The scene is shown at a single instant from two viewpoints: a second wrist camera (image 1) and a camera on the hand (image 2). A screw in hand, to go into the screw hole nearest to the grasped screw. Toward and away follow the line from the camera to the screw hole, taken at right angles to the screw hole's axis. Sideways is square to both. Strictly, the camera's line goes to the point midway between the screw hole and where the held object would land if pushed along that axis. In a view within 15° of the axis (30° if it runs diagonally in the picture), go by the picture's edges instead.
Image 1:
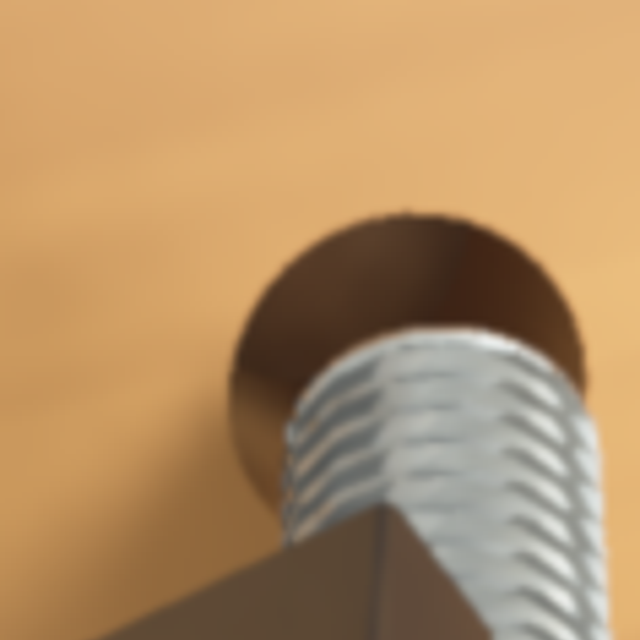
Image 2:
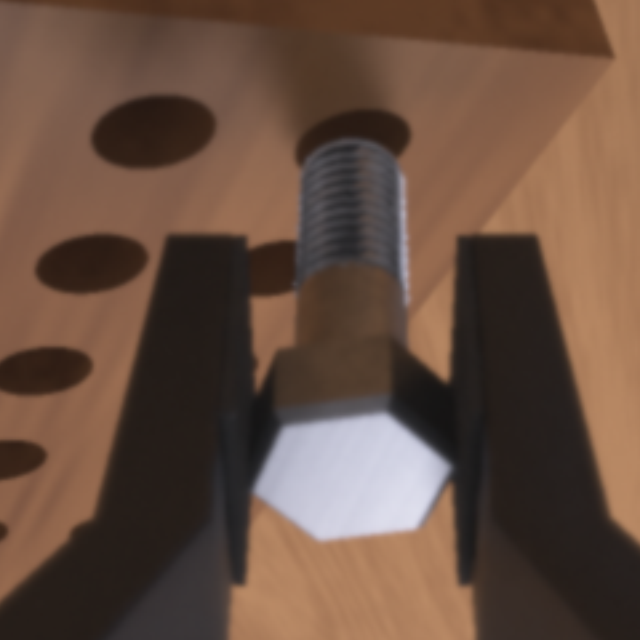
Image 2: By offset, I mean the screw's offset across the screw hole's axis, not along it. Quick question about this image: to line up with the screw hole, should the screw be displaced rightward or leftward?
It should be displaced rightward.
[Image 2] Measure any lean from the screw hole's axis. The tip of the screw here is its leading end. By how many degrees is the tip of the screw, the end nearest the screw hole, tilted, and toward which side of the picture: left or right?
9° to the right
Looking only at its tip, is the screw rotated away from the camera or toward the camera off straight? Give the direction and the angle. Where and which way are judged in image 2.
Away from the camera, 20°
